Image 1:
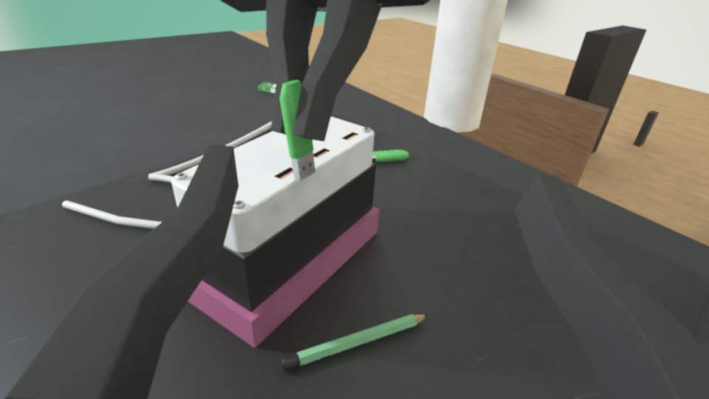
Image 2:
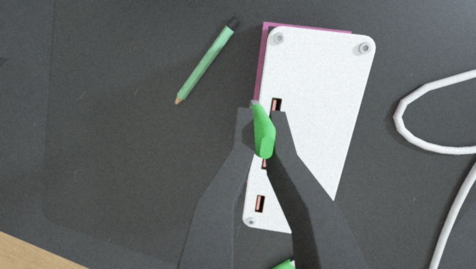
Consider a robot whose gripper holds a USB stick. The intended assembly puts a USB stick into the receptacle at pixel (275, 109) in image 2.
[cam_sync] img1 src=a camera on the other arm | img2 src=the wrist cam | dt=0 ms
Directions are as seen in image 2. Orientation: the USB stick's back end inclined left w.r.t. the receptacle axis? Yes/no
no
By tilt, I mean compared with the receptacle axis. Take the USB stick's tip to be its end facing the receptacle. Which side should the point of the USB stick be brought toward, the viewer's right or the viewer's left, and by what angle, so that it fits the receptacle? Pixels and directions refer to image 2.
The viewer's right, 9°
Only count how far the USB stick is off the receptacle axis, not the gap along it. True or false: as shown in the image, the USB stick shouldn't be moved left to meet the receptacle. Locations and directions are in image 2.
True
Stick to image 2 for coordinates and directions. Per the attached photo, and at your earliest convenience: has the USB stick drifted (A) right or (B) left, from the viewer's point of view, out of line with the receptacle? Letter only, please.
B
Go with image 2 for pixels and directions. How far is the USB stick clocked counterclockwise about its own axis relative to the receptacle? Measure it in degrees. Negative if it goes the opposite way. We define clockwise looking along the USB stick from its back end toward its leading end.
0
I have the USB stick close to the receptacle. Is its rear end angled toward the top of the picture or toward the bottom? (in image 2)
Bottom
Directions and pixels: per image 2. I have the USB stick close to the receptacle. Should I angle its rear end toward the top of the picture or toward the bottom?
Top
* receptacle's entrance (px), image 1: (285, 173)
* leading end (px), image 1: (305, 175)
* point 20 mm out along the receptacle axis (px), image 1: (283, 137)
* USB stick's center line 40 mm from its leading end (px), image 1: (293, 97)
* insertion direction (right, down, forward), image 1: [-0.05, 0.83, 0.55]
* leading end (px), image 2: (253, 111)
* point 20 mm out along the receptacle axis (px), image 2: (276, 120)
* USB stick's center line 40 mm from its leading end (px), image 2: (264, 140)
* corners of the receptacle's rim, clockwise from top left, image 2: (272, 97), (281, 98), (278, 121), (268, 120)
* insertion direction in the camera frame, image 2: [0.10, -0.34, 0.94]
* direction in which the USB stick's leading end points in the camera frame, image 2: [-0.06, -0.37, 0.93]
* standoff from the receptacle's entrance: 1.6 mm
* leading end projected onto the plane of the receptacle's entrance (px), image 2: (253, 110)
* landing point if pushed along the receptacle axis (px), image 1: (305, 178)
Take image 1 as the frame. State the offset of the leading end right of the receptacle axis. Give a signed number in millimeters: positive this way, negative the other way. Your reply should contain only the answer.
+9.9
